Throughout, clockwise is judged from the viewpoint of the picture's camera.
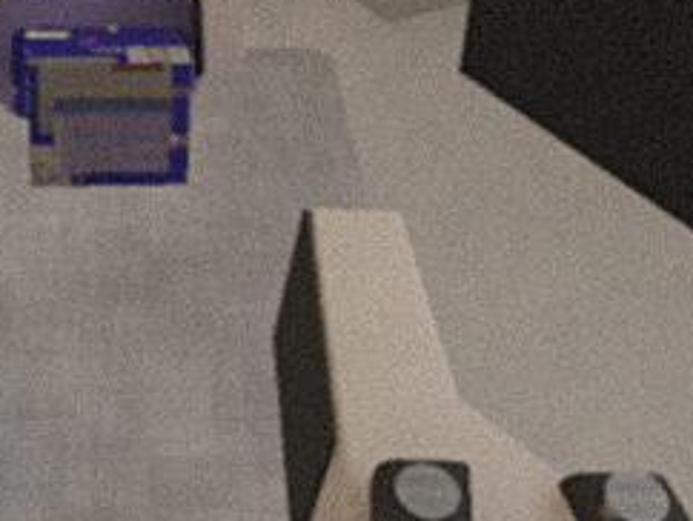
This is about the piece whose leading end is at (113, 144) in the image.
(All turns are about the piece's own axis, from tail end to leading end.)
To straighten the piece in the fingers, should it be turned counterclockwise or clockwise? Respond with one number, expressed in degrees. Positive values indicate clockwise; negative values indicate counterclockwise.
-3

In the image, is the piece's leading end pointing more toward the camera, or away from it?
toward
